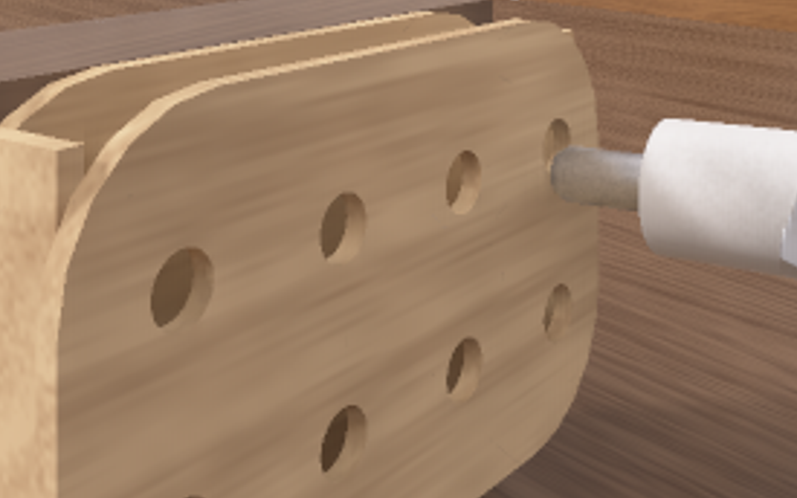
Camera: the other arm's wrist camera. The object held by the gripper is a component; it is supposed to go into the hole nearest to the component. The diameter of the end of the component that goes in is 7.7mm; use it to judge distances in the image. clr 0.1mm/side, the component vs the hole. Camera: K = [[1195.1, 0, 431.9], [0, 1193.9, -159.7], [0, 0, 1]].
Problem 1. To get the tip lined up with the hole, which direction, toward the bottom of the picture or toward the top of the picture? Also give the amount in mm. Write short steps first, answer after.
Tip at (560, 172), hole at (557, 146)
Gap along the axis ≈ 0.6 mm
Pushed straight in, it lands at (556, 171)
Its miss has a component of 24.5 px toward the bottom of the picture
Scale that way ≈ 7.2 px/mm
Offset = 24.5 / 7.2 = 3.4 mm
So: up, 3.4 mm
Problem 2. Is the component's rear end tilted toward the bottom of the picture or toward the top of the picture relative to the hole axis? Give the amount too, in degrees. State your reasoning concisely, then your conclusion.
Tip at (560, 172)
30 mm back along its center line: (767, 200)
If it were straight, that would be at (765, 206)
The difference has a component of 6.7 px toward the top of the picture
At about 8.07 px/mm, that's 6.7 / 8.07 = 0.8 mm
Its rear end leans asin(0.8 / 30) = 2° that way, so its tip points toward the bottom of the picture
So: up, 2°
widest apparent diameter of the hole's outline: 57 px
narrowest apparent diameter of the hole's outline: 27 px
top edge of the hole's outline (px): (560, 118)
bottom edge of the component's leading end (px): (558, 194)
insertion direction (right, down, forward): [-0.81, 0.02, 0.59]
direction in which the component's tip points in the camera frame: [-0.83, 0.04, 0.56]
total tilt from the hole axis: 2°
